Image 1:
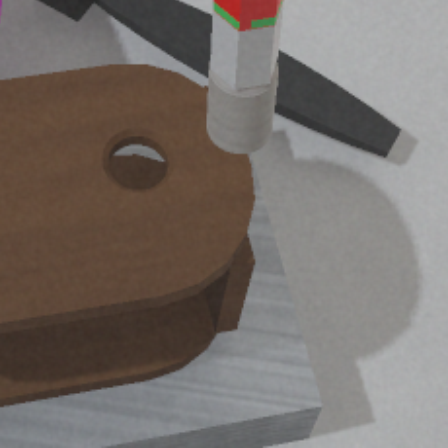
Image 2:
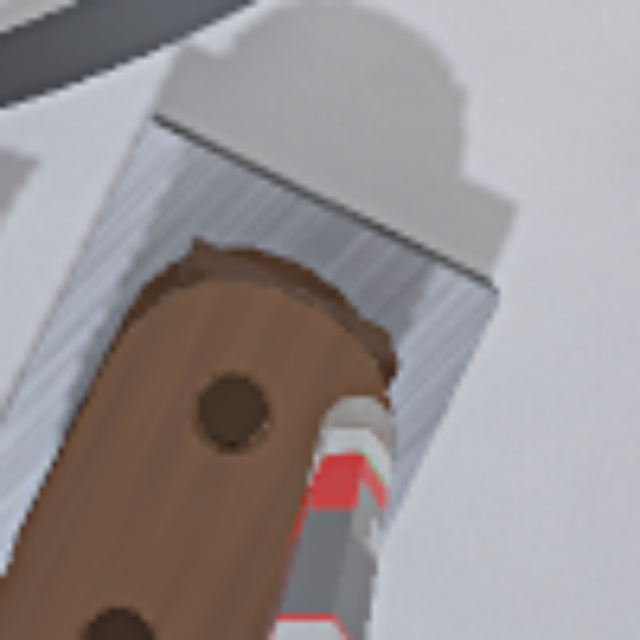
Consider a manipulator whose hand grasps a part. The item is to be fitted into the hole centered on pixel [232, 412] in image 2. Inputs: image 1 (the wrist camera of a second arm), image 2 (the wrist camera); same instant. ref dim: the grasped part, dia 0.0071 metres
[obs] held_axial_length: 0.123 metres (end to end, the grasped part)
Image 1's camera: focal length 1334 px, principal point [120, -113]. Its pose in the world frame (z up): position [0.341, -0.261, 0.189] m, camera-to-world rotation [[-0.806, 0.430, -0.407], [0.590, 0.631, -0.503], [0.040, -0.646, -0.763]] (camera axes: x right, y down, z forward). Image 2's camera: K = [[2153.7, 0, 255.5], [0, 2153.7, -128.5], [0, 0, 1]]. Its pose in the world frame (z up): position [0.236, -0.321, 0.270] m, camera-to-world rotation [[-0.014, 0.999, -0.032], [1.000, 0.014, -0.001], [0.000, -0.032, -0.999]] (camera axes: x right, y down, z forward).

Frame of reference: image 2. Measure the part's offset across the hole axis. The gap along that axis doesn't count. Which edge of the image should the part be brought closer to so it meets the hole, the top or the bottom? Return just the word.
bottom

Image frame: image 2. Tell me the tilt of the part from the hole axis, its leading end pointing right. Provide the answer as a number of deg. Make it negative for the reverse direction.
5.6

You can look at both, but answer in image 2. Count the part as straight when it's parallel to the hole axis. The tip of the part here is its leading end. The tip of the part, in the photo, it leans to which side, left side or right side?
right

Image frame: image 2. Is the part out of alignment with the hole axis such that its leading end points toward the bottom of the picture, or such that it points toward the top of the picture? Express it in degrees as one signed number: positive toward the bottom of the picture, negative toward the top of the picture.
-0.1
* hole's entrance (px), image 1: [138, 159]
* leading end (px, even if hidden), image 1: [239, 131]
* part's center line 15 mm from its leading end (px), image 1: [245, 46]
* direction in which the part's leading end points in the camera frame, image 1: [0.02, 0.70, 0.71]
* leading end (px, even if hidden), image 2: [359, 431]
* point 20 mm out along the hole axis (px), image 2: [230, 457]
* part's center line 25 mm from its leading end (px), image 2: [345, 499]
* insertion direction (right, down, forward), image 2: [0.00, 0.03, 1.00]
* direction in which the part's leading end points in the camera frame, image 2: [0.10, 0.03, 0.99]
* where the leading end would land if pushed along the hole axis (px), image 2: [349, 385]
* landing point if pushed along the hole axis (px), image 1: [219, 222]
